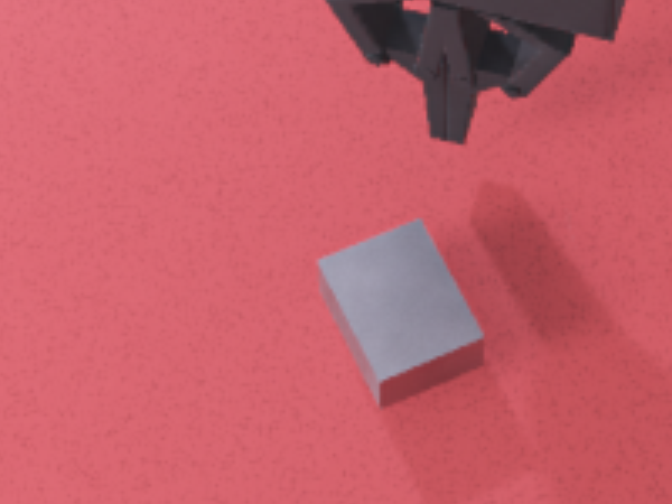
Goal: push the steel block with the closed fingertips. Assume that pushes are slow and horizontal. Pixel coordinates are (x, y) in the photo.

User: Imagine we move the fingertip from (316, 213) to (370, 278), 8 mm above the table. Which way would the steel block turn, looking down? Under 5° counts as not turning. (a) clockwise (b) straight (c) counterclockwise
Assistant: b
